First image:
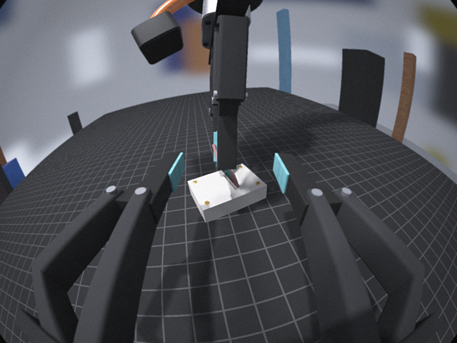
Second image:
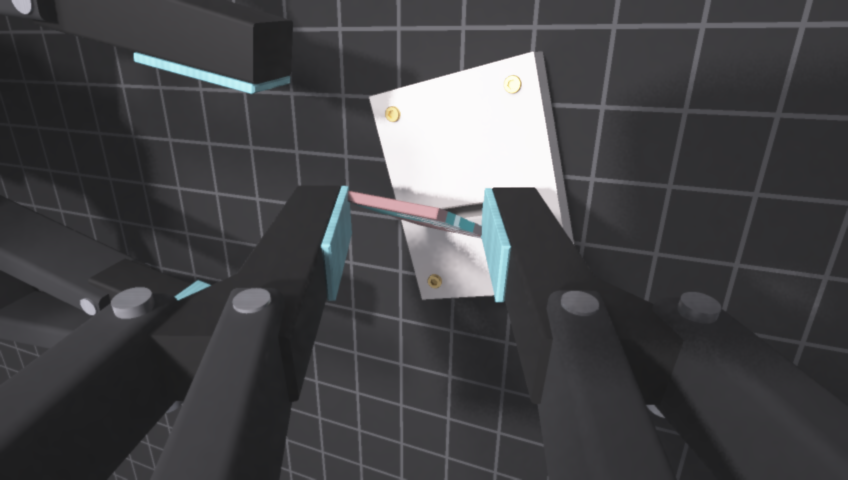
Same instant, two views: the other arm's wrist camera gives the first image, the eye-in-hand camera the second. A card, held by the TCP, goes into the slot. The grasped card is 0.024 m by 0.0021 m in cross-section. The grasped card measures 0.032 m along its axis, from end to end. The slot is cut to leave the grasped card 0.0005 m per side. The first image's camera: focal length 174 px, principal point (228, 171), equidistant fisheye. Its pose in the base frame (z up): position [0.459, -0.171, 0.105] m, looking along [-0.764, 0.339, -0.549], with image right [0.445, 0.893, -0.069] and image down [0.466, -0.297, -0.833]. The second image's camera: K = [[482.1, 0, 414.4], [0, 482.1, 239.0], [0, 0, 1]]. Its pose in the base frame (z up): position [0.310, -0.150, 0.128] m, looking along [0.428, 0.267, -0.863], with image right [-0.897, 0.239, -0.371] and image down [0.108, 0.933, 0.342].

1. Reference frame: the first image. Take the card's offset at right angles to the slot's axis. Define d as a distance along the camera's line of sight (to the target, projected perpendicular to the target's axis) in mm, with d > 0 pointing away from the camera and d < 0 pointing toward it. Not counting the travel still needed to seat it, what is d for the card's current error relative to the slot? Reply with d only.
-2

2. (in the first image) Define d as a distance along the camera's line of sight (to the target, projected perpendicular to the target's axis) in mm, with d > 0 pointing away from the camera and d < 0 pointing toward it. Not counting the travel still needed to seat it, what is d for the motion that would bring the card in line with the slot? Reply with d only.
2
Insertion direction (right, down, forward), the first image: [0.07, 0.83, 0.55]
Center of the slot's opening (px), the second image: (475, 210)

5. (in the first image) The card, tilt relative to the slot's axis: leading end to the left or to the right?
Right

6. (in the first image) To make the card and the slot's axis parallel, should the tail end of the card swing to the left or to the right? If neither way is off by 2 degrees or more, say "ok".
Right
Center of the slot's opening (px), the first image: (230, 181)
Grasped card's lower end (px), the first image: (234, 177)

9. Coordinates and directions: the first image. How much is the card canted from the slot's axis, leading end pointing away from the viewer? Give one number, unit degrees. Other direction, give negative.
+19
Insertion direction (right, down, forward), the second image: [0.37, -0.34, 0.86]
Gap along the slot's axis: 5 mm
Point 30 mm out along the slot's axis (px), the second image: (436, 254)
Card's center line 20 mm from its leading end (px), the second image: (417, 214)
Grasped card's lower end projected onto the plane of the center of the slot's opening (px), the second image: (465, 222)

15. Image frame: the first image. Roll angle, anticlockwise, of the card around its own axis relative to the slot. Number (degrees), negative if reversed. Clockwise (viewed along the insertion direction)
-17
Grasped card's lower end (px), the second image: (459, 229)
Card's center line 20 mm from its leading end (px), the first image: (223, 163)
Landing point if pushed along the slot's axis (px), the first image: (235, 182)
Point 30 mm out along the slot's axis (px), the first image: (228, 150)

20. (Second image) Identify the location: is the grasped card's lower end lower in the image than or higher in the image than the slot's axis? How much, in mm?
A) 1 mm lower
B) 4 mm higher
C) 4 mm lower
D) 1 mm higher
C
